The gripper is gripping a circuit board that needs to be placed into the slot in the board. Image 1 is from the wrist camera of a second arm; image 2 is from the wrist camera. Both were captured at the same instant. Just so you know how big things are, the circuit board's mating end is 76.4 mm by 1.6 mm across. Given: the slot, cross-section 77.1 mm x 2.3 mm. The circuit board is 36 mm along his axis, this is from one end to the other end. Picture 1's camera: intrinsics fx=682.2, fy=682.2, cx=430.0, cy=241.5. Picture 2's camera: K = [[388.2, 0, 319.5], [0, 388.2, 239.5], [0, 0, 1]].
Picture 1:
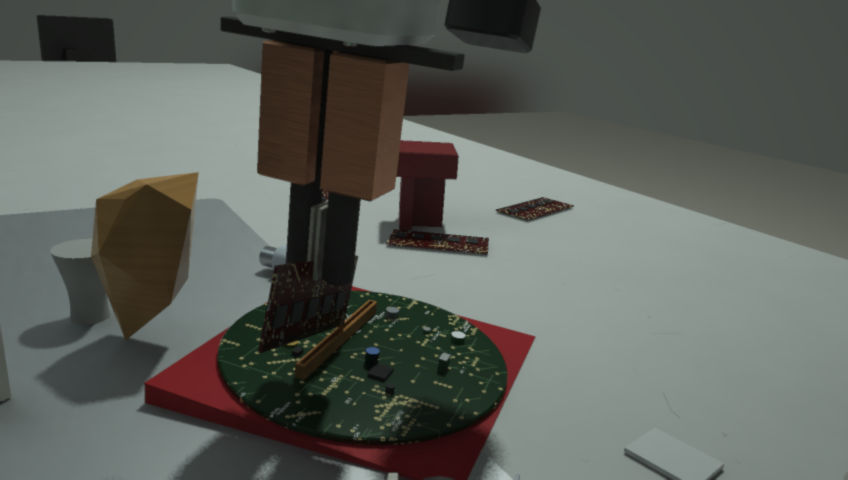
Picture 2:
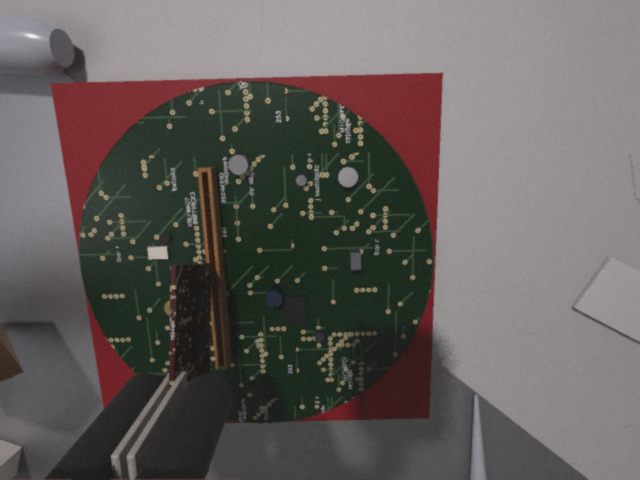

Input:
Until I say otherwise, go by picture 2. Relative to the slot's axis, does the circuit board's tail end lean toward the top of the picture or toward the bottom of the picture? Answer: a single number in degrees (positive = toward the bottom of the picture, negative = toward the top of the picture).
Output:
-15

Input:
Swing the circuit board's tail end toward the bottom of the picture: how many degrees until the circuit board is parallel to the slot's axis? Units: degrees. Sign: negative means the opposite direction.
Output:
15

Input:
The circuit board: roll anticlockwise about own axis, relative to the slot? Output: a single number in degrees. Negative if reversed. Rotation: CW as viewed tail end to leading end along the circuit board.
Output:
-1

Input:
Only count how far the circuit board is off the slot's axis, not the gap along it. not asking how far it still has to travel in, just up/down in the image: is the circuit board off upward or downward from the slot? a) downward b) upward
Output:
a

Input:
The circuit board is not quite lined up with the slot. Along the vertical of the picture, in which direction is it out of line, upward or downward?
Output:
Downward
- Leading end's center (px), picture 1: (305, 337)
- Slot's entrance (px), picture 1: (340, 329)
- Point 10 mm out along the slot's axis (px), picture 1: (342, 311)
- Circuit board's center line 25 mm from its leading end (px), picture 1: (316, 283)
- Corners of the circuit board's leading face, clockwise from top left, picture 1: (259, 351), (339, 324), (342, 325), (263, 352)
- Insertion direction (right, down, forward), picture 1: [-0.13, 0.93, 0.34]
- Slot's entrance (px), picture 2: (213, 274)
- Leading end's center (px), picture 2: (208, 365)
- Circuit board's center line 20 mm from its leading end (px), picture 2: (190, 383)
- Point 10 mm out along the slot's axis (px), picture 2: (205, 283)
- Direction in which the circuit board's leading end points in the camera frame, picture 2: [0.00, 0.04, 1.00]
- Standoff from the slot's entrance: 9.7 mm
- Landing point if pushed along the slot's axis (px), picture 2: (215, 352)
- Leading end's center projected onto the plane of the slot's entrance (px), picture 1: (304, 356)
